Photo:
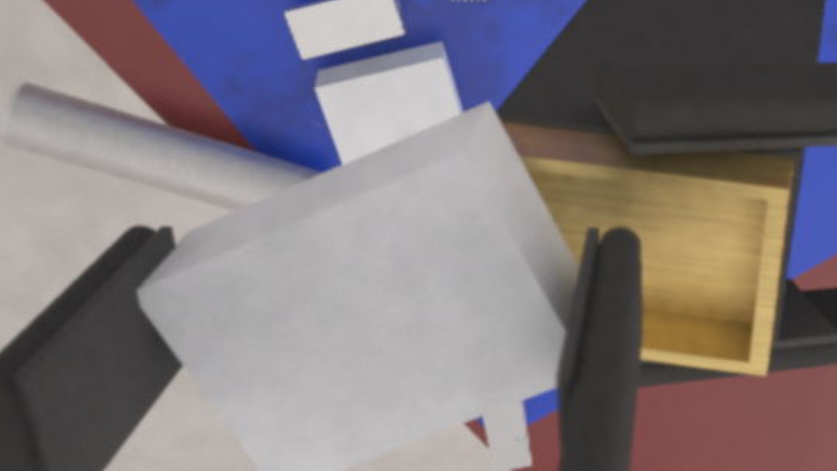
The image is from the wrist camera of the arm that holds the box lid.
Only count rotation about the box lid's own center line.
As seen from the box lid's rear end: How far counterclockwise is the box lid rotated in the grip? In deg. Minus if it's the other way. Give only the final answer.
+24.0

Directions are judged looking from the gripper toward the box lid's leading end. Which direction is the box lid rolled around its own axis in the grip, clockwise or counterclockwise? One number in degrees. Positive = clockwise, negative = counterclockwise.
-24.0

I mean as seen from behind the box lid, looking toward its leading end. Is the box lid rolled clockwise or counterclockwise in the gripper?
Counterclockwise

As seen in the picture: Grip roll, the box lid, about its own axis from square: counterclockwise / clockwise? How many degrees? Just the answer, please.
Counterclockwise, 24.0°
